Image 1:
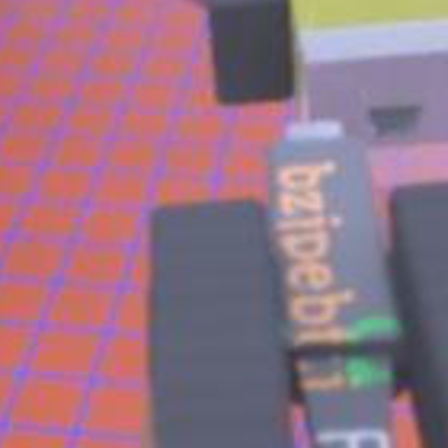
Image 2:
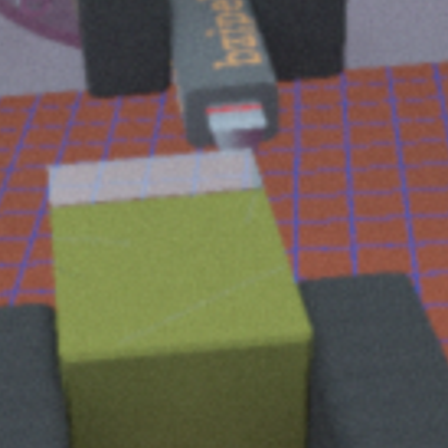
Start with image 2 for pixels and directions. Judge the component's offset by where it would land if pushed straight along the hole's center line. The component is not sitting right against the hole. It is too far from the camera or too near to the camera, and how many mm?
Too near to the camera, by 2.1 mm.
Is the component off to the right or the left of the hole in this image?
The right
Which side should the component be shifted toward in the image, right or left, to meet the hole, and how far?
Left, 8.2 mm
